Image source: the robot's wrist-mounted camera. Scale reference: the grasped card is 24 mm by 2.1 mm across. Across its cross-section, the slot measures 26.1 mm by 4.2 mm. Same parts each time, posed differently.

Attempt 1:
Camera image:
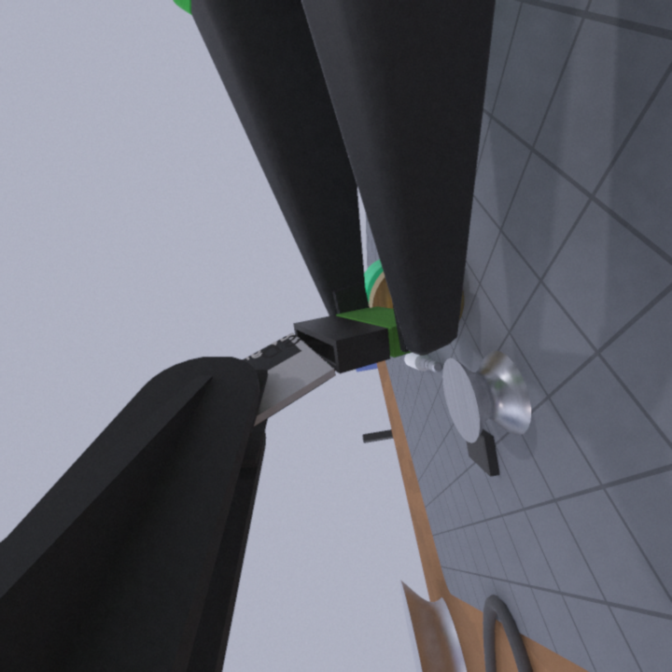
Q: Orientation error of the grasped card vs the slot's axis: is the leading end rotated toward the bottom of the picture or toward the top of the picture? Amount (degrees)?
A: 15.9° up

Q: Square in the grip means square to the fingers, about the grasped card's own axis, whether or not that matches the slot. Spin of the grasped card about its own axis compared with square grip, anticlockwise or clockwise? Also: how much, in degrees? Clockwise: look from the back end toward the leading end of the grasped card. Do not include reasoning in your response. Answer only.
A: 5.8° anticlockwise

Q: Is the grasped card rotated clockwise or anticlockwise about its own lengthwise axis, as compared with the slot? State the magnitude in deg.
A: 12.3° clockwise

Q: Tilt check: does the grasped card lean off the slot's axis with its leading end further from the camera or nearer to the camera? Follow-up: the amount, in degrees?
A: 5.1° nearer

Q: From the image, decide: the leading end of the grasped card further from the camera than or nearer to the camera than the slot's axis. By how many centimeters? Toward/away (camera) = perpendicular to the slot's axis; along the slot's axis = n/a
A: 0.12 cm nearer

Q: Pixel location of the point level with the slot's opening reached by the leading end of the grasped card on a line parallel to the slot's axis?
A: (315, 350)

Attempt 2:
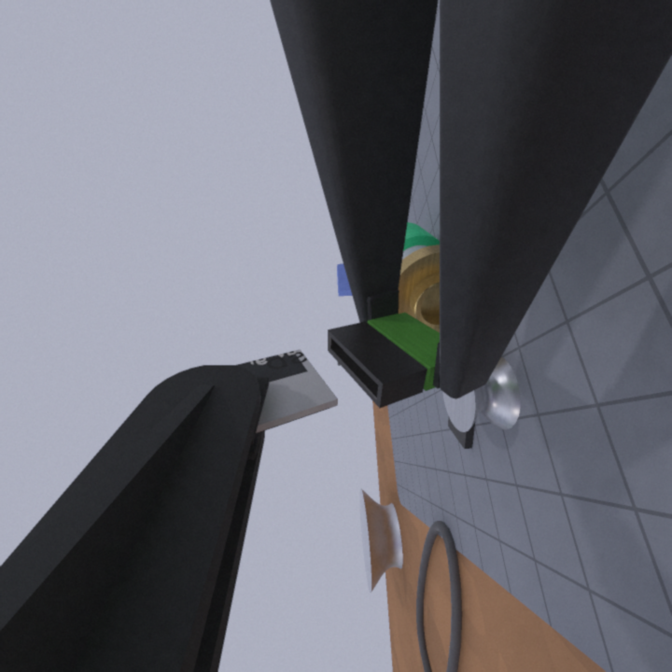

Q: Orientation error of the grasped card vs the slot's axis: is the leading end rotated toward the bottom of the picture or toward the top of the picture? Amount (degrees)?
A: 0.0°

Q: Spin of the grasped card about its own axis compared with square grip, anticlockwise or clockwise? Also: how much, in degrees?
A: 0.0°

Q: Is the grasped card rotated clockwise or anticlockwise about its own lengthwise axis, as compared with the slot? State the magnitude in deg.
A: 0.0°

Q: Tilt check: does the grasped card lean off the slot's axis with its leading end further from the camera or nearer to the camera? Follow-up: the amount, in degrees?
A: 0.0°

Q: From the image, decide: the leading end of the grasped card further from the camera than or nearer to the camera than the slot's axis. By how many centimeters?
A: 0.00 cm

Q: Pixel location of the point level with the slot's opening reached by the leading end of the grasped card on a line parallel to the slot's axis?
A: (350, 364)

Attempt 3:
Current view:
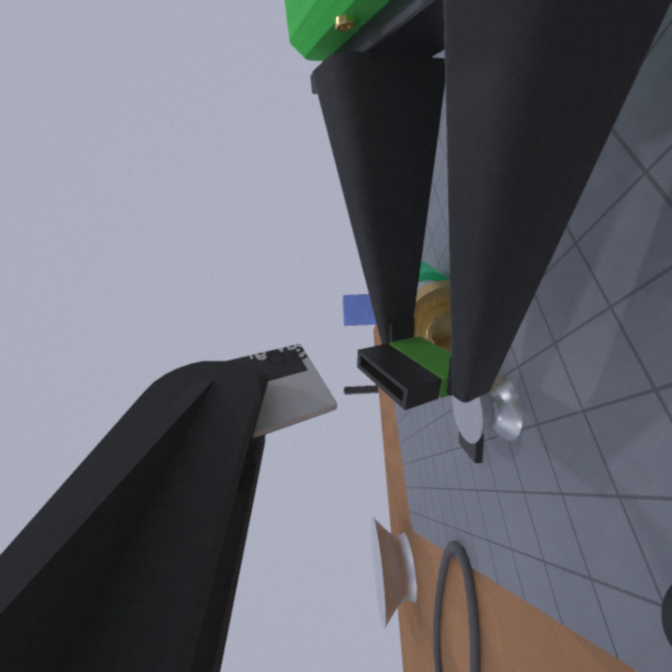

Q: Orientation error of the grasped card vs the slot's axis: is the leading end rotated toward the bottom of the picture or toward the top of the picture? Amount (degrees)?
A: 2.4° up

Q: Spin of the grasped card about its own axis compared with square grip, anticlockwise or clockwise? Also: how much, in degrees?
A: 8.8° clockwise

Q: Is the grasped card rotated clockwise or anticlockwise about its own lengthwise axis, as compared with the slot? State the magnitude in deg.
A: 14.0° clockwise

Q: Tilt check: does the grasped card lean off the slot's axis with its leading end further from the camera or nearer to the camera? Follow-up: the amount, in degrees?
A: 0.7° nearer

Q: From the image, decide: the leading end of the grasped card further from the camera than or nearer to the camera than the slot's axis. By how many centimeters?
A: 1.53 cm nearer

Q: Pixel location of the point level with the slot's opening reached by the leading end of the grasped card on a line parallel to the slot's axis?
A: (399, 353)

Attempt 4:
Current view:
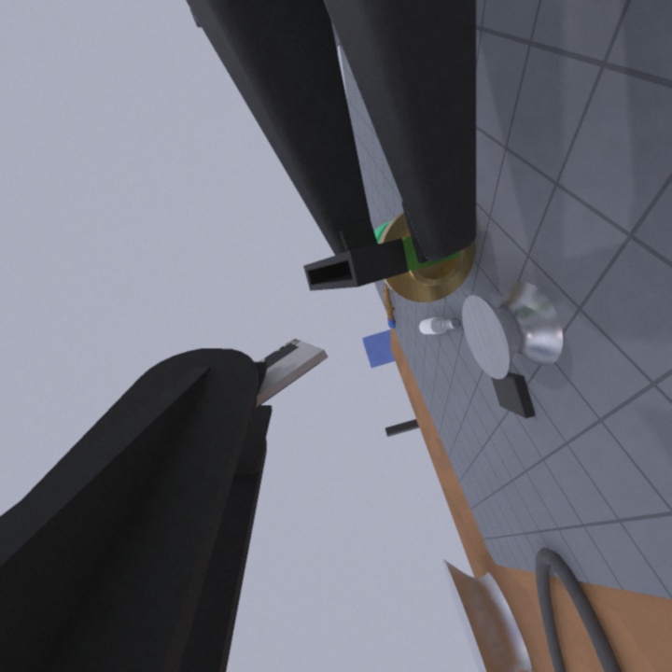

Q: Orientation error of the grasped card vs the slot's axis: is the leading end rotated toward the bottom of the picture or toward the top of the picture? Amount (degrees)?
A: 14.6° up

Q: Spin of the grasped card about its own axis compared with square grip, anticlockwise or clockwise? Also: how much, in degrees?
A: 23.4° anticlockwise

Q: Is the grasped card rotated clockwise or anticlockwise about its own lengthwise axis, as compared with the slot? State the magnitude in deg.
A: 1.4° anticlockwise

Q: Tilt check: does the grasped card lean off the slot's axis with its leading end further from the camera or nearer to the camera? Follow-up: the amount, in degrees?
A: 3.6° nearer

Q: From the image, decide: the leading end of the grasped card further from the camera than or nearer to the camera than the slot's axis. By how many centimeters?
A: 0.26 cm further

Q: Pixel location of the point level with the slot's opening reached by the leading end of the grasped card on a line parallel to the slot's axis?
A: (340, 334)

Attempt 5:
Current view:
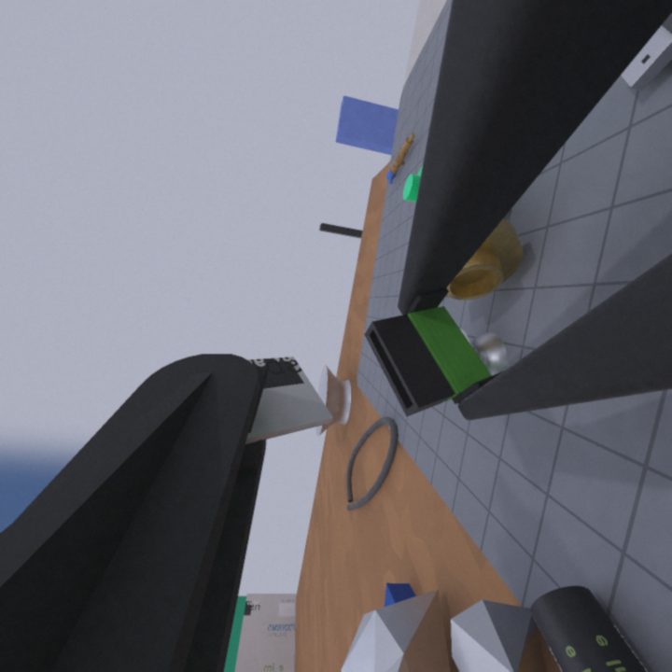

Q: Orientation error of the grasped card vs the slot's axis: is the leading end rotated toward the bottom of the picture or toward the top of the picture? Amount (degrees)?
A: 6.3° down

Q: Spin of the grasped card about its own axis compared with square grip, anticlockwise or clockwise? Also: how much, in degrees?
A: 13.7° clockwise

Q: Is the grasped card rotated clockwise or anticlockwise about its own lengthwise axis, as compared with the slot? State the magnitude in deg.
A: 17.3° anticlockwise

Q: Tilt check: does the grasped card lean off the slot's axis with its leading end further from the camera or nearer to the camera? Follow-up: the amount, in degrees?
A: 17.7° further

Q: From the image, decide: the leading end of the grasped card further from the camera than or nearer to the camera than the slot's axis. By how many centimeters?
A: 0.36 cm further

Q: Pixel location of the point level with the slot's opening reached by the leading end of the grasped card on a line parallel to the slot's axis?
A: (382, 366)
